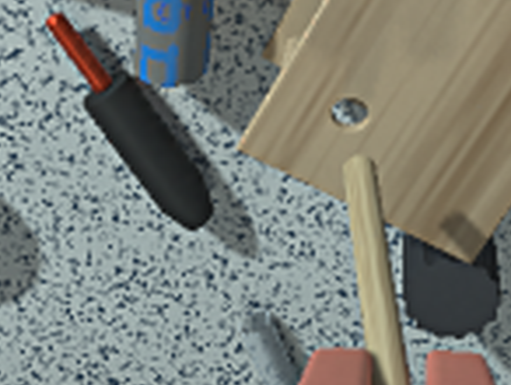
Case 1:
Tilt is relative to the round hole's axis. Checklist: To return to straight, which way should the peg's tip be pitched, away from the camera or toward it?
The tip should be pitched 9° away from the camera.
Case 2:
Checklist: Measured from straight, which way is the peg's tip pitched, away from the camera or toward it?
The tip is pitched 9° toward the camera.
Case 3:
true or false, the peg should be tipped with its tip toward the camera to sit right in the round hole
false
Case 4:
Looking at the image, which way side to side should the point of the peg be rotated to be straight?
Right
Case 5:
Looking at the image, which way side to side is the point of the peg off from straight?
Left
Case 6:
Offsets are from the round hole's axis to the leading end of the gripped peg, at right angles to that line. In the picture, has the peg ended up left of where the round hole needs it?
No
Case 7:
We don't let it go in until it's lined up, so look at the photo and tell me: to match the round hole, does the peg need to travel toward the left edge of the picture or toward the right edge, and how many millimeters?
Toward the left edge, 2.1 mm
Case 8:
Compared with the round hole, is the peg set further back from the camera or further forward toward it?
Further back
